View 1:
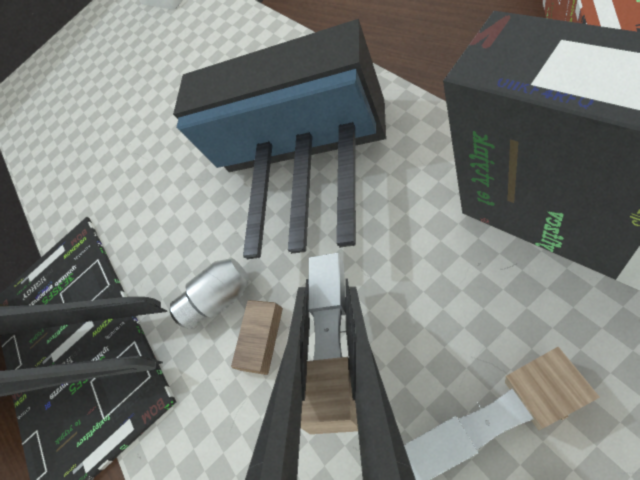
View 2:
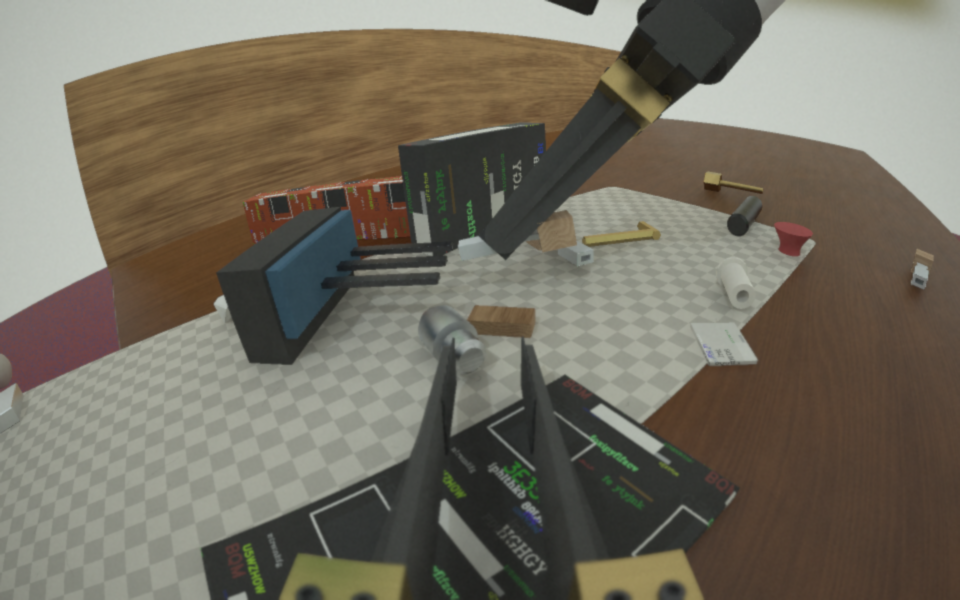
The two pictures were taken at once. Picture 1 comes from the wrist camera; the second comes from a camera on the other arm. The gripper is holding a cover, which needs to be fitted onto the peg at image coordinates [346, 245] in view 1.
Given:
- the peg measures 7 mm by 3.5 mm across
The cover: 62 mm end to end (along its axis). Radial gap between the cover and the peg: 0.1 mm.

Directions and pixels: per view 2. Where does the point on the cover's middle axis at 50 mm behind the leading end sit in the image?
(550,231)
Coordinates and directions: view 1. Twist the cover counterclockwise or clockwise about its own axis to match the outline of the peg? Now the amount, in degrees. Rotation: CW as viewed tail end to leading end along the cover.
counterclockwise, 4°
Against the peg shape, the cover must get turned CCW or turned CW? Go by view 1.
CCW
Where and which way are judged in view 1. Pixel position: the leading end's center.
(326,260)
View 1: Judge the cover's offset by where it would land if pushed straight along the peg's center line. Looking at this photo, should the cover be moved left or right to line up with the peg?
It should be moved right.
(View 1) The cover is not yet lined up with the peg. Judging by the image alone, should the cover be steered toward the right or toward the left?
Toward the right
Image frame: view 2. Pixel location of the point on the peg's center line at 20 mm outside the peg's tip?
(488,244)
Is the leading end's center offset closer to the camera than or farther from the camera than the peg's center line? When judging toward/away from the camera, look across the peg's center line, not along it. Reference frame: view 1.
farther
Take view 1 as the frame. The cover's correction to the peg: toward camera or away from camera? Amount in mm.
Toward camera, 2.5 mm.
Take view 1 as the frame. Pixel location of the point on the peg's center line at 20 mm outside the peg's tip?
(345,294)
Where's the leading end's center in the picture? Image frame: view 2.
(460,250)
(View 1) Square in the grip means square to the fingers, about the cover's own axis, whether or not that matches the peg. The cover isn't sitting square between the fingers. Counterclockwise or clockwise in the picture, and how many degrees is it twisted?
Counterclockwise, 15°
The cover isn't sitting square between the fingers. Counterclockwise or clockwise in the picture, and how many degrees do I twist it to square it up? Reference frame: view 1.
Clockwise, 15°
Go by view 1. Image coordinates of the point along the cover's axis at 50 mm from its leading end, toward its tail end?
(328,388)
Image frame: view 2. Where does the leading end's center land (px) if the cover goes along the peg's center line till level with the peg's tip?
(450,251)
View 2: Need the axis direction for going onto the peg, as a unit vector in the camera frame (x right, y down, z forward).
[-0.99, 0.03, 0.12]
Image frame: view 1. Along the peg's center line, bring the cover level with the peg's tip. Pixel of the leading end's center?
(326,248)
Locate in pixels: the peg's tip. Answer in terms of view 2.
(452,246)
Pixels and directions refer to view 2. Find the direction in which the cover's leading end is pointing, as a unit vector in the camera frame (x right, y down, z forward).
[-0.97, 0.20, 0.11]
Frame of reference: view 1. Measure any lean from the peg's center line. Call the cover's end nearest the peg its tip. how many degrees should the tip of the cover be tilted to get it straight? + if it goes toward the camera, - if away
+10°
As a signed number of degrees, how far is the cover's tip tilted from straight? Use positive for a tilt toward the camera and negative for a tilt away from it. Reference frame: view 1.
-10°
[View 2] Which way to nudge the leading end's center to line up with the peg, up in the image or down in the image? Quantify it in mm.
up, 2.7 mm
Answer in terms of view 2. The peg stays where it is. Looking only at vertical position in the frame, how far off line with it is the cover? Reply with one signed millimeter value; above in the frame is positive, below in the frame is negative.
-2.7 mm
